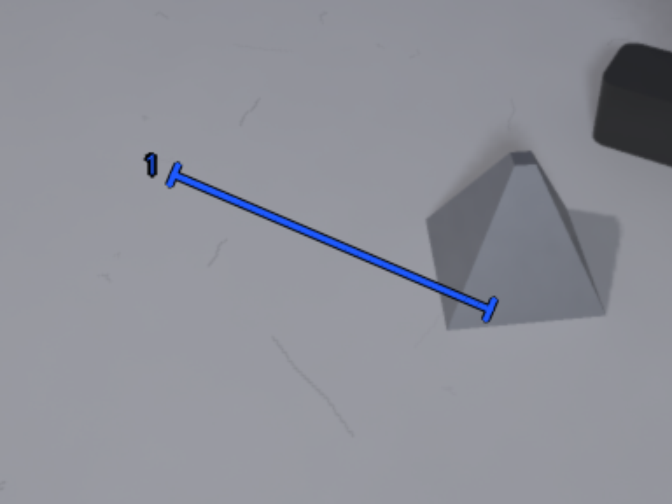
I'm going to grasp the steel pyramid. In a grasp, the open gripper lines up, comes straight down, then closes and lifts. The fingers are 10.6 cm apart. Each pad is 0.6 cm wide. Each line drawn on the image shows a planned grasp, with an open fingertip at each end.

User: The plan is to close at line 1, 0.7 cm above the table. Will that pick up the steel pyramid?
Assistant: No
